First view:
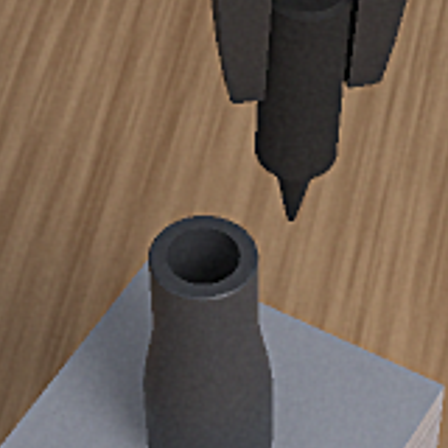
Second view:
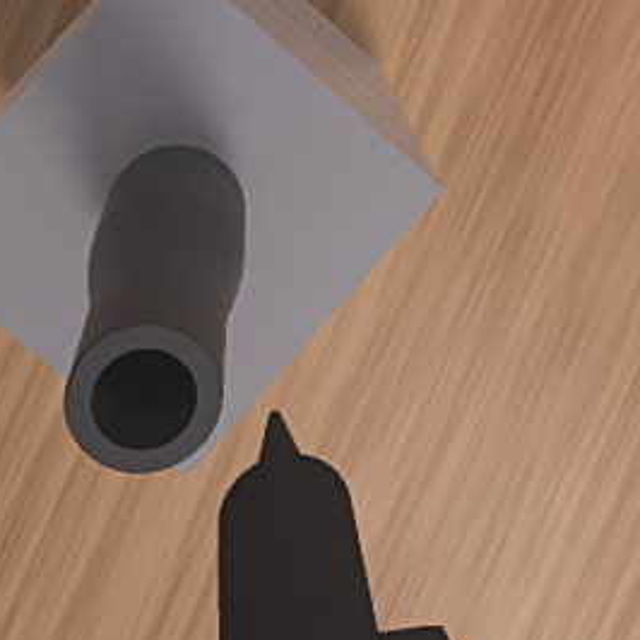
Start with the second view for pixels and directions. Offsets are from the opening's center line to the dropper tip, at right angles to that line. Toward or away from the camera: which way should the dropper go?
Away from the camera
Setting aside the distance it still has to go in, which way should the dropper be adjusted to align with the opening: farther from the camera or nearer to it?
Farther
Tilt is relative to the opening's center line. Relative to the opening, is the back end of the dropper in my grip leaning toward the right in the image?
Yes
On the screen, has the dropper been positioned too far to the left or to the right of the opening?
It has been positioned too far to the right.
